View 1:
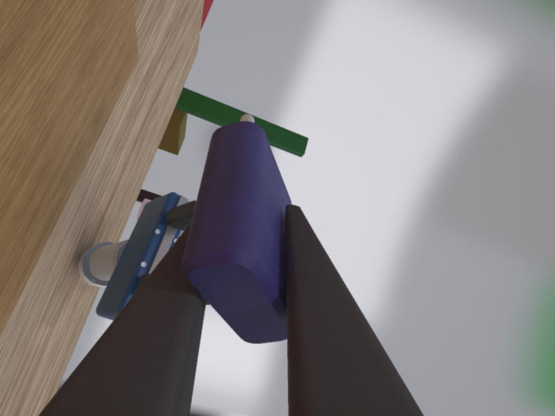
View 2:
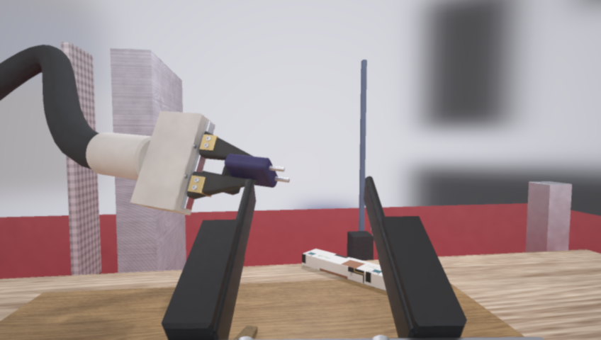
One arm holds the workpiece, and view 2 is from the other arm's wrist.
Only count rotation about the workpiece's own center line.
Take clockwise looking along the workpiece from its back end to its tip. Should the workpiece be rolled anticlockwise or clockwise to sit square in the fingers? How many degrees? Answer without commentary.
clockwise, 18°
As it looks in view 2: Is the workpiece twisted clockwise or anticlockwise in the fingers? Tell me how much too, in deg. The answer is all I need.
clockwise, 18°
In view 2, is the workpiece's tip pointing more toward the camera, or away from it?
toward
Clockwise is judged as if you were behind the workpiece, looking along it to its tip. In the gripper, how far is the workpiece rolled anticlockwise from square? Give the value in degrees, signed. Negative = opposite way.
18
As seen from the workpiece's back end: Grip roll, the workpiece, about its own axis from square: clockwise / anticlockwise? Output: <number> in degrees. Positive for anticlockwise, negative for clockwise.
18
